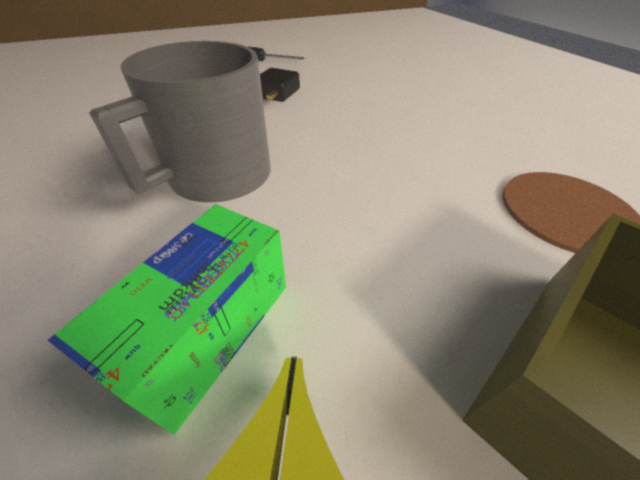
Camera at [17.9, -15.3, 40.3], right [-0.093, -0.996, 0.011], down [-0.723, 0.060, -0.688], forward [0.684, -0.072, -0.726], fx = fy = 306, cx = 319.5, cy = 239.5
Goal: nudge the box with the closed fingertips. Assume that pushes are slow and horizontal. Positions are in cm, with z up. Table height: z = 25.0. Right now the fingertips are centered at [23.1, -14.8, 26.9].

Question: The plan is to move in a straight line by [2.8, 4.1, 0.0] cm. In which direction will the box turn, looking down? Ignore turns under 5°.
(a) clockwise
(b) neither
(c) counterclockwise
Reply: b

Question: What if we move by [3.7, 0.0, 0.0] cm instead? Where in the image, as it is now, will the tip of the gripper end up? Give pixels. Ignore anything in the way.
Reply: [291, 294]

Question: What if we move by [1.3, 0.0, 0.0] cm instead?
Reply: [293, 339]

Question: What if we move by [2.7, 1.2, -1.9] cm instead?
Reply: [272, 333]

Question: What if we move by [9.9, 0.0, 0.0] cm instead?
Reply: [288, 214]

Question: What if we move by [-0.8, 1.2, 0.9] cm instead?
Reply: [263, 383]

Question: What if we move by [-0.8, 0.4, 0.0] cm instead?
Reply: [286, 388]

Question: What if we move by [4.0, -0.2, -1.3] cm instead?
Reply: [296, 303]
